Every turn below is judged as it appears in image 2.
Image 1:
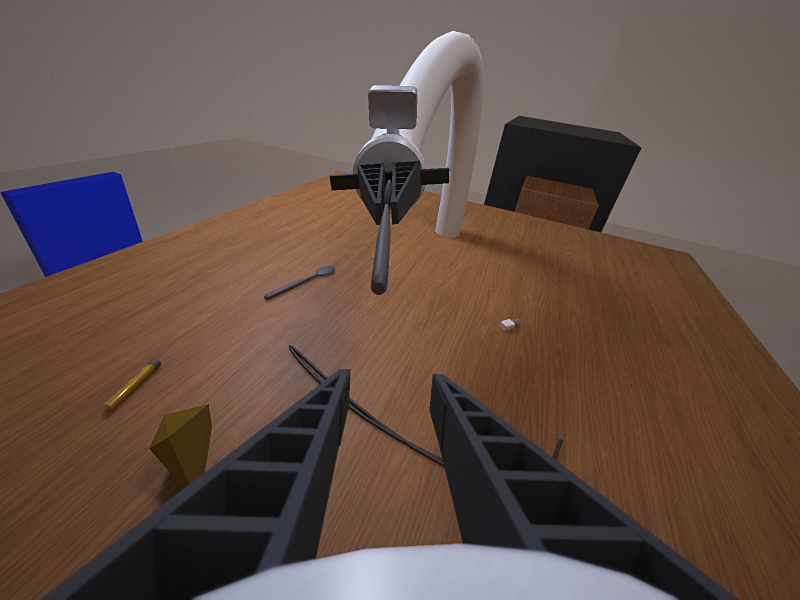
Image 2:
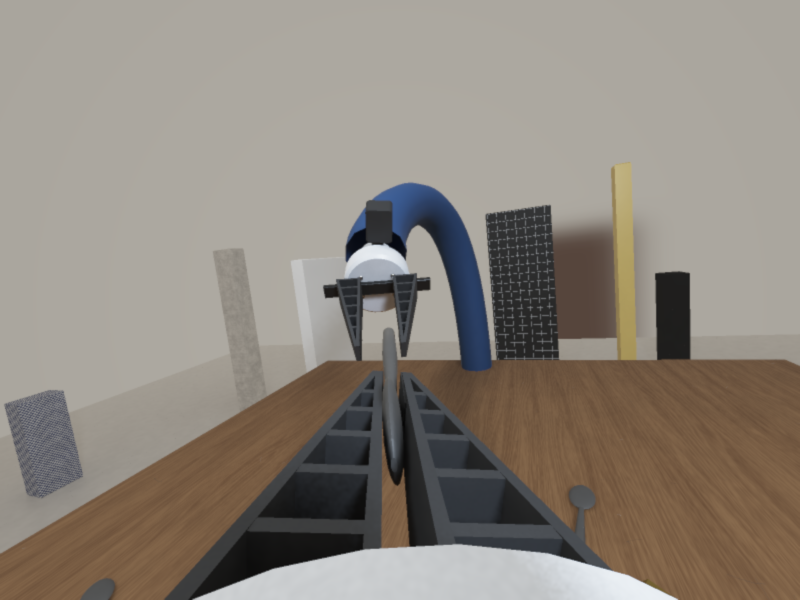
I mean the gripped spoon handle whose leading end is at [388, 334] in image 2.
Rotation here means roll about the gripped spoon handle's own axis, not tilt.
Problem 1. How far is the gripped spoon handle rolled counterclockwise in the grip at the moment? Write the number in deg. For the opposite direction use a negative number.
10
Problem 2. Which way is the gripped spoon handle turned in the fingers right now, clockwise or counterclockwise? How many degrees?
10° counterclockwise
